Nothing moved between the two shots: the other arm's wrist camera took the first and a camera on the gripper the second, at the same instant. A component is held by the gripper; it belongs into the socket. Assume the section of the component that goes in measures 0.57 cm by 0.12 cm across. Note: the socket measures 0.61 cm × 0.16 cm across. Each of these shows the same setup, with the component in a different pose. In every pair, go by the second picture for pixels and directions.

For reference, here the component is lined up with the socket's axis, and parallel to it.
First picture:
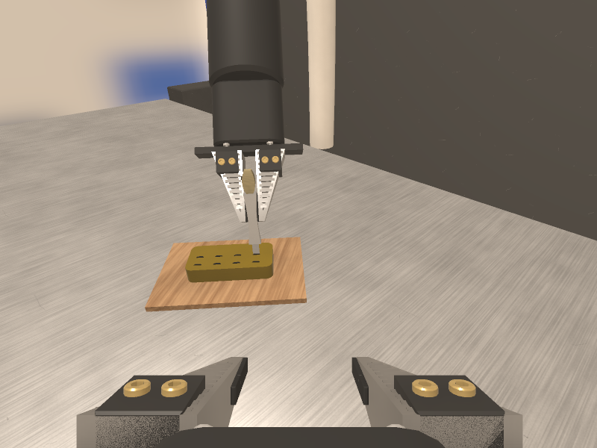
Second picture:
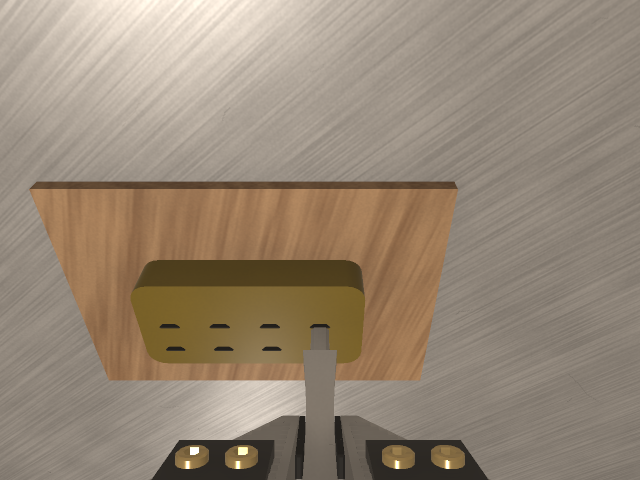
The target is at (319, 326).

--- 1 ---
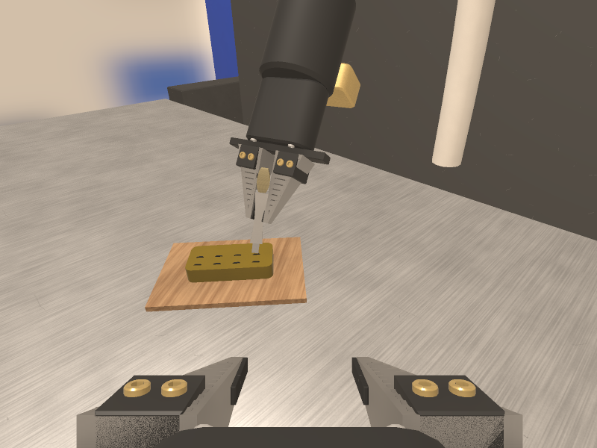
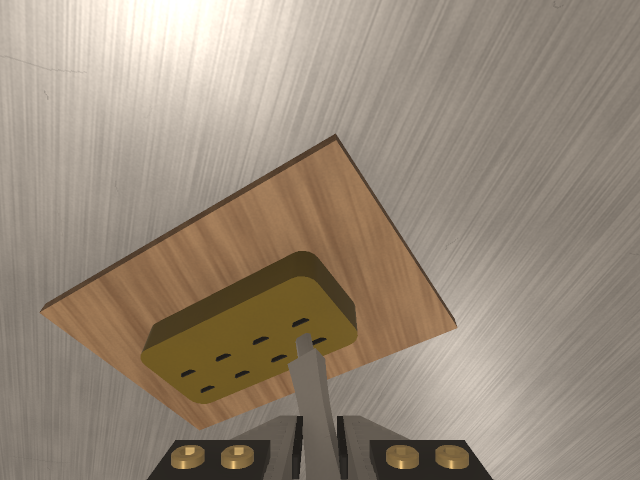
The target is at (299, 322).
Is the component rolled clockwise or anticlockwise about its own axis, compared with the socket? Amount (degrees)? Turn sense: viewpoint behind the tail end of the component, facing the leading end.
Clockwise, 1°

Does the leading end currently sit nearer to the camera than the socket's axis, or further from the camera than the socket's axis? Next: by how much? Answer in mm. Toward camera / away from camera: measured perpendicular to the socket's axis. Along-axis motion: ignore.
Further, 3 mm

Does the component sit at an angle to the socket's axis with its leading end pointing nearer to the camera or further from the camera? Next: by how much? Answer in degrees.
Further, 6°

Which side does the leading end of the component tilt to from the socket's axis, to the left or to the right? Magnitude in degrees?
Left, 8°
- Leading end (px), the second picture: (302, 336)

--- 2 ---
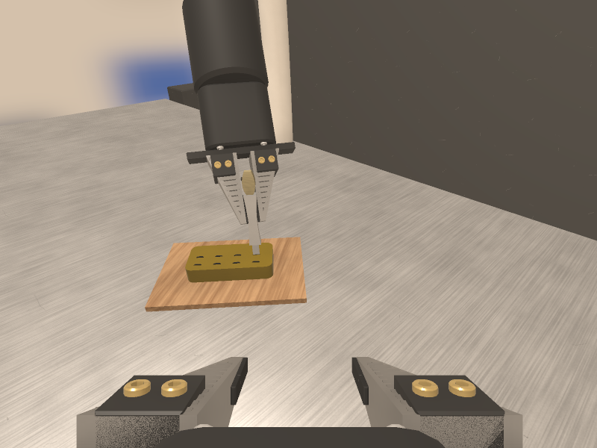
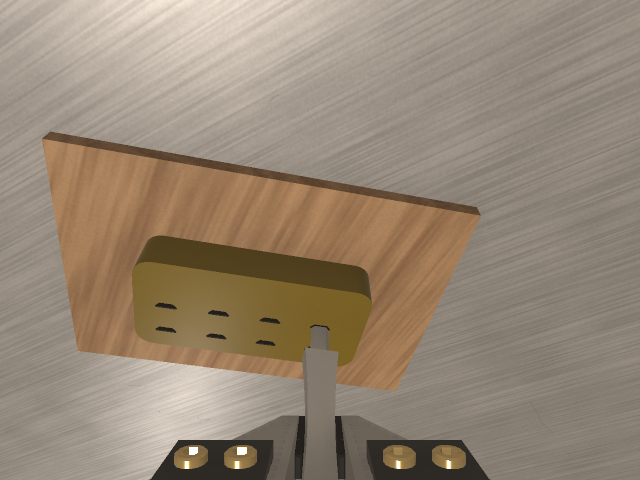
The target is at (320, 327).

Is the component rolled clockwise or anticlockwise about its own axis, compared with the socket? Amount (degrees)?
0°

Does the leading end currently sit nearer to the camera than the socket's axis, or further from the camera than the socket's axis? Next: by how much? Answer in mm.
0 mm

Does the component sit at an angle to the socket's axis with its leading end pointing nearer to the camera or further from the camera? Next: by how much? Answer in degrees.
0°

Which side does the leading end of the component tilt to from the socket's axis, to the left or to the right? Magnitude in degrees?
0°
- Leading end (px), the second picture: (320, 327)

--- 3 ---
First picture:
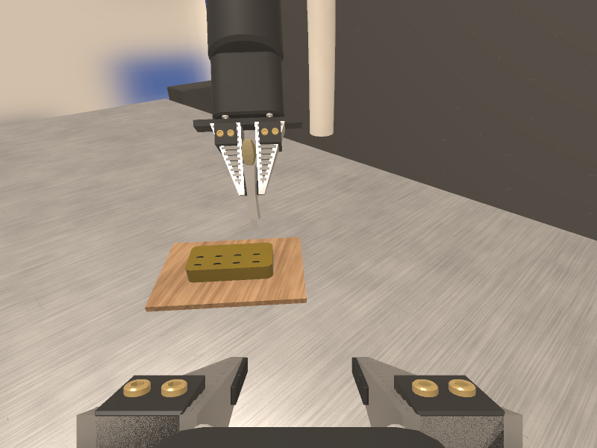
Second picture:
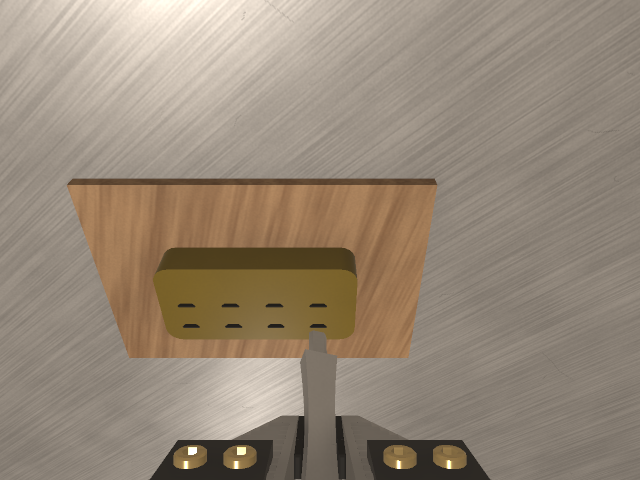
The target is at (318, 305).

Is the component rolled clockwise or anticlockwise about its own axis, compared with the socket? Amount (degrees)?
Clockwise, 17°

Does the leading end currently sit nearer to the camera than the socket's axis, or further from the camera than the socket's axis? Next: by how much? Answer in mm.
Nearer, 7 mm

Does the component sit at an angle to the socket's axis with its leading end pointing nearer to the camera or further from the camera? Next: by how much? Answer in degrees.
Further, 3°

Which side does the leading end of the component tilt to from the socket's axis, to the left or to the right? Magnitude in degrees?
Left, 1°
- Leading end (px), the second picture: (318, 332)
